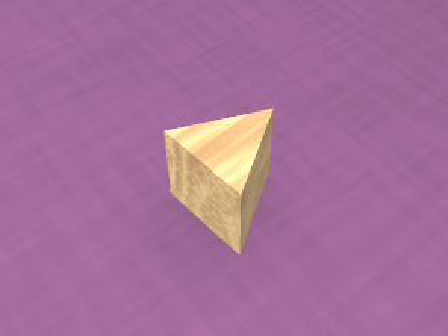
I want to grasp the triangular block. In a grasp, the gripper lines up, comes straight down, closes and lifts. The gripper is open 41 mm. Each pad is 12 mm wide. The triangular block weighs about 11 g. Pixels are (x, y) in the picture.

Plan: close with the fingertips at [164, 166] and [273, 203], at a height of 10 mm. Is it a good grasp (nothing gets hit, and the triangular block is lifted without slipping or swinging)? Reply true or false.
true
